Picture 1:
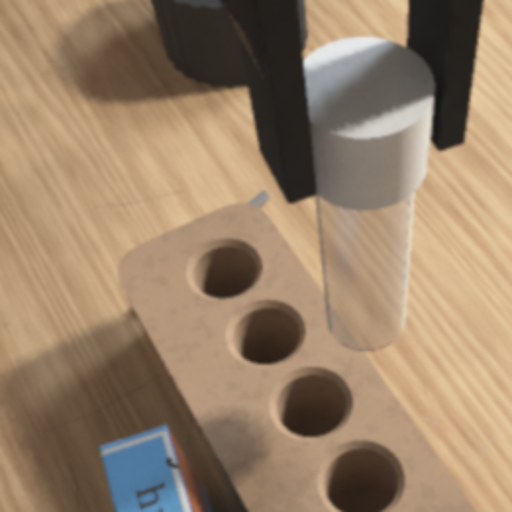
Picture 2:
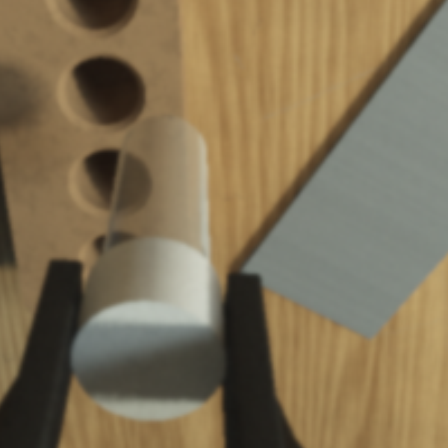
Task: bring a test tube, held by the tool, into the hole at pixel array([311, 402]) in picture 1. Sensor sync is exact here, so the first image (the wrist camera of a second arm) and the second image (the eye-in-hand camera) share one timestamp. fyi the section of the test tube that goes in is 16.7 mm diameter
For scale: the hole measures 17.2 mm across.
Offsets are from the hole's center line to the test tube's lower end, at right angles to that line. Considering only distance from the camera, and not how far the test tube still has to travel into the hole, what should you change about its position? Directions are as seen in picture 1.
Move it closer to the camera

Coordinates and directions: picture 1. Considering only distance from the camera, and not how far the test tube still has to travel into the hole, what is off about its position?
It is too far from the camera

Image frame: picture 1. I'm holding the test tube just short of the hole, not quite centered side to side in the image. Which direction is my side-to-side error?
Rightward.

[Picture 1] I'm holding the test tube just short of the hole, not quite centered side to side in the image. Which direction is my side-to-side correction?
Leftward.
